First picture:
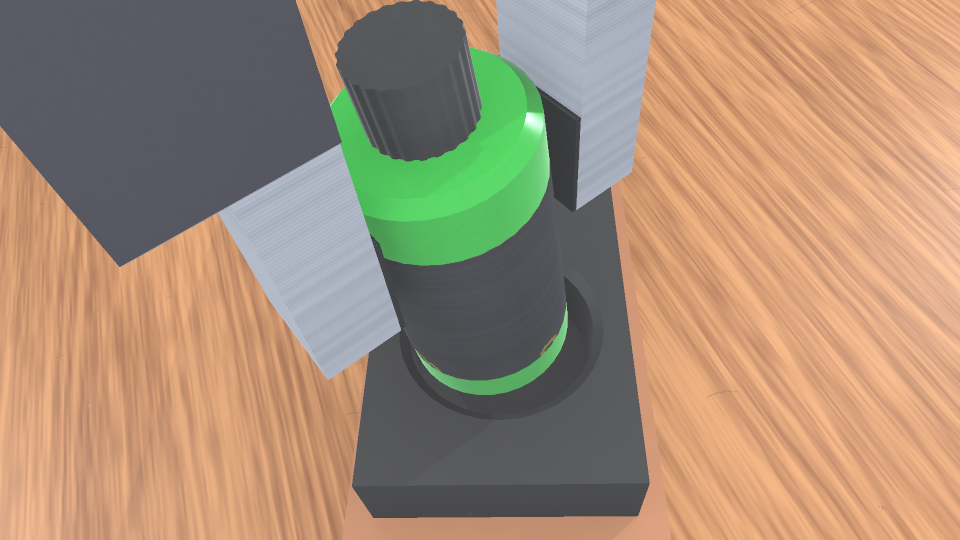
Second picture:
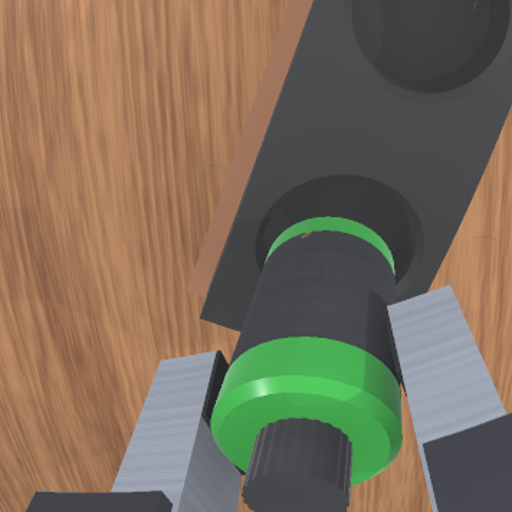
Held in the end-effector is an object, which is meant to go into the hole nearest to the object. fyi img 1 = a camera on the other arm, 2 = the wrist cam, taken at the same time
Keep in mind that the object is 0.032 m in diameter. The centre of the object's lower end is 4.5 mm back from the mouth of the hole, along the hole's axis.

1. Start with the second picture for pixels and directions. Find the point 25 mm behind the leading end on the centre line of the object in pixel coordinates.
[322, 325]
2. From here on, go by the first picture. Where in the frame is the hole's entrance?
[500, 324]
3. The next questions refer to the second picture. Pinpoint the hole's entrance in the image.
[340, 251]
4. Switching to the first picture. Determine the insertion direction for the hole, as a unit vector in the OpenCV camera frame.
[0.08, 0.59, 0.80]
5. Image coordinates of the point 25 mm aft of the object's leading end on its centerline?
[469, 260]
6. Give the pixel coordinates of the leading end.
[490, 326]
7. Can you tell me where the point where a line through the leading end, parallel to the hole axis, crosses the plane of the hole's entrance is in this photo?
[492, 337]
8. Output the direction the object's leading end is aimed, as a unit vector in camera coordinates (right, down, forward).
[0.16, 0.53, 0.83]
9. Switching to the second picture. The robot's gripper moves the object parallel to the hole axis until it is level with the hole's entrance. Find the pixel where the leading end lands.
[329, 259]
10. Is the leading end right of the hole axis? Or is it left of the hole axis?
left
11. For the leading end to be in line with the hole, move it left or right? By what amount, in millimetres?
2.9 mm right
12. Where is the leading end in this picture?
[330, 267]
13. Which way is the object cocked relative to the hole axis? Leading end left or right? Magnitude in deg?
6° right
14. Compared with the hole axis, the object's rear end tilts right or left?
left
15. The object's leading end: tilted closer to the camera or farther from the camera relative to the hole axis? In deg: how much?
1° closer
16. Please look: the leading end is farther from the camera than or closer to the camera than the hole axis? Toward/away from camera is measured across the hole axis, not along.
farther
